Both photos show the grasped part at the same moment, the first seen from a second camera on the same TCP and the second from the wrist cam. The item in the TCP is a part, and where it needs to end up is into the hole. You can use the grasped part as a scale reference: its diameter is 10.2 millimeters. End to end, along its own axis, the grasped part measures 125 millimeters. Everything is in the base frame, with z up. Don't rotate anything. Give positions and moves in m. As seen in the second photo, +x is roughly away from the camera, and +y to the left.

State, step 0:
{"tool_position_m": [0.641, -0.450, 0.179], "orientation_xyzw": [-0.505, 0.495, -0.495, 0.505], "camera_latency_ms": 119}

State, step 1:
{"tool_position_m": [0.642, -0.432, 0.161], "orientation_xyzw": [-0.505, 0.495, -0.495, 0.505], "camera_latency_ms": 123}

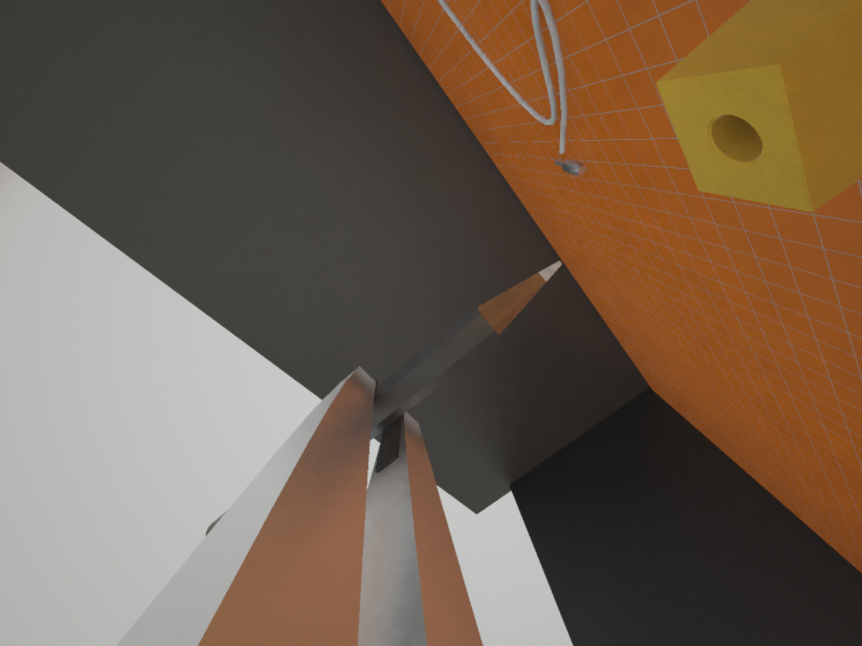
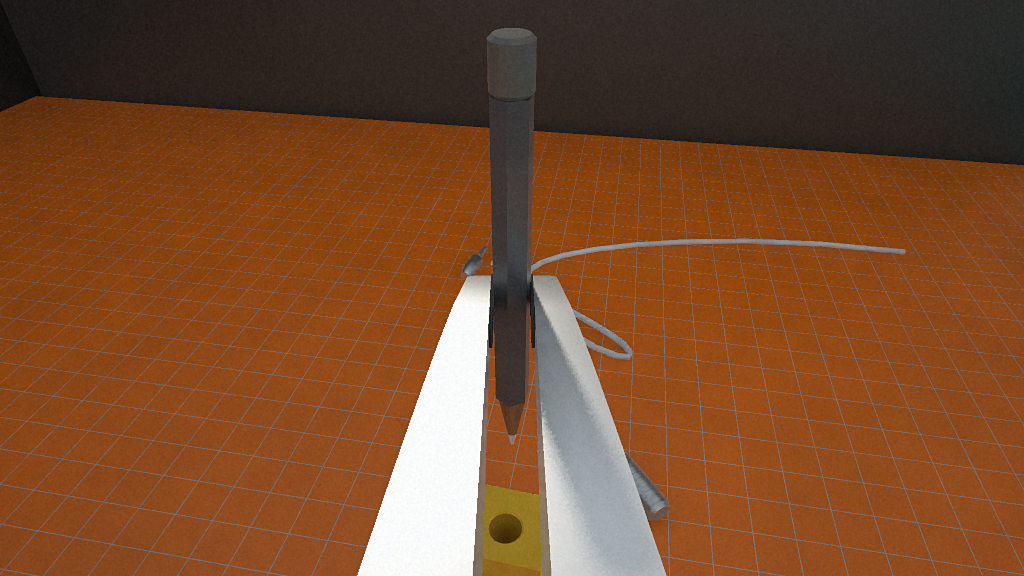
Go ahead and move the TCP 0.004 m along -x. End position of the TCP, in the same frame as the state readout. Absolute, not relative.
[0.638, -0.432, 0.161]
